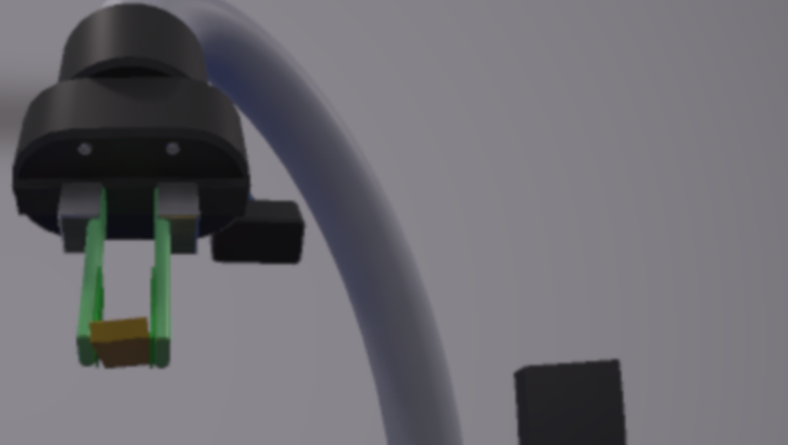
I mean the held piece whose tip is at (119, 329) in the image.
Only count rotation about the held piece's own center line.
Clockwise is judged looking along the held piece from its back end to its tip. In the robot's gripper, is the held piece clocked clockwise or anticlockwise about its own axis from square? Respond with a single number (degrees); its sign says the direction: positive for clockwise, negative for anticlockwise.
7
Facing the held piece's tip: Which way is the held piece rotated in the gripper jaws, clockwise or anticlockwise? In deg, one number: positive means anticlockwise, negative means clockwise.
7
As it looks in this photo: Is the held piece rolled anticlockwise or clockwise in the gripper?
Anticlockwise
